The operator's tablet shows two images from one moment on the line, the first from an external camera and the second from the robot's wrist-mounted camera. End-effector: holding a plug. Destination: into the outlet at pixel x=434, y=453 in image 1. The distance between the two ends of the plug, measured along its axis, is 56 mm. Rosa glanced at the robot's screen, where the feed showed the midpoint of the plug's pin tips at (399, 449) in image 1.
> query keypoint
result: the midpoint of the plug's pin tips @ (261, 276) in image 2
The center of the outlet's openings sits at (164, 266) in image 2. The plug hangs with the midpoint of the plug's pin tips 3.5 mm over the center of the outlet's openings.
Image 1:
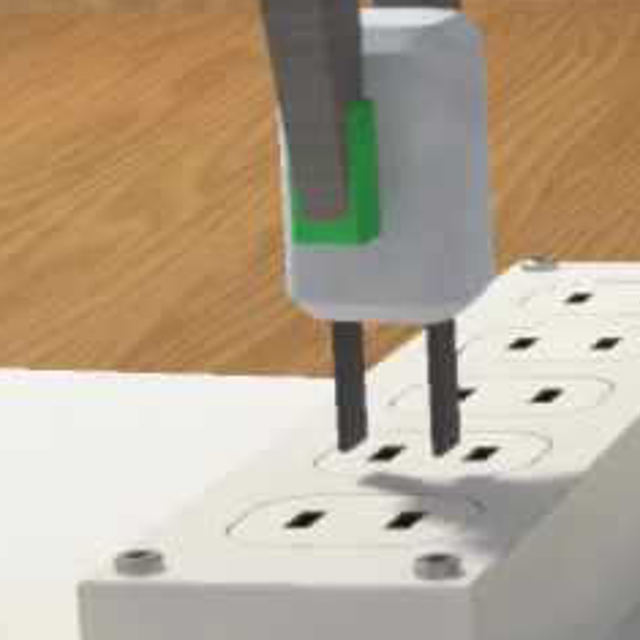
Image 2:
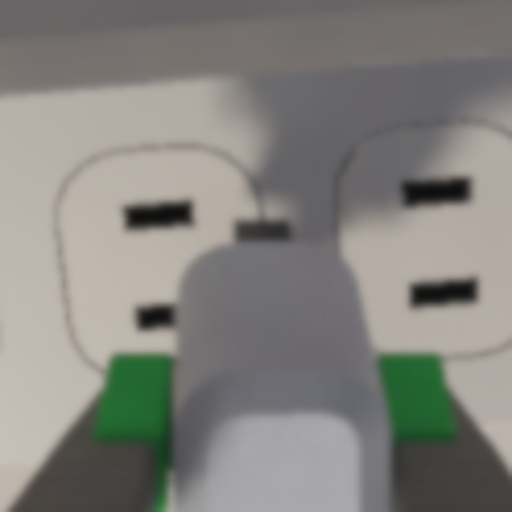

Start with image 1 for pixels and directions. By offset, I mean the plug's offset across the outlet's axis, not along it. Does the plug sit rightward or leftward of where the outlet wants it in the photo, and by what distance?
Leftward, 4 mm
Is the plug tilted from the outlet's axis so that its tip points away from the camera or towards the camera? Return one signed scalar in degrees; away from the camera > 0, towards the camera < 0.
+2
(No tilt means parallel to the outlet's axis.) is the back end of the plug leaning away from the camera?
no
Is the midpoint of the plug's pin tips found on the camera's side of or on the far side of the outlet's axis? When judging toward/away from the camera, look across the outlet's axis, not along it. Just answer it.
Camera's side
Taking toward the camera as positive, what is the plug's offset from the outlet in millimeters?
10 mm
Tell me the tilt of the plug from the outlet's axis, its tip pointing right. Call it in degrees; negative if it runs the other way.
0
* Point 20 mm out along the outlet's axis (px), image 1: (425, 303)
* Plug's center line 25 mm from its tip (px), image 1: (390, 258)
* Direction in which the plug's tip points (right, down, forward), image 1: [0.02, 0.98, 0.17]
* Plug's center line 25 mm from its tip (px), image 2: (269, 365)
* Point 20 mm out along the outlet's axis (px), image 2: (156, 336)
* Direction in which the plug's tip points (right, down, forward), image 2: [-0.05, -0.27, 0.96]
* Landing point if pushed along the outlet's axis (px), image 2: (261, 264)
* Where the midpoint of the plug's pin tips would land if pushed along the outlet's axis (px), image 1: (401, 475)
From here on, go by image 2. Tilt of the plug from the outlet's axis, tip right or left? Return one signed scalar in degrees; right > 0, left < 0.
-1
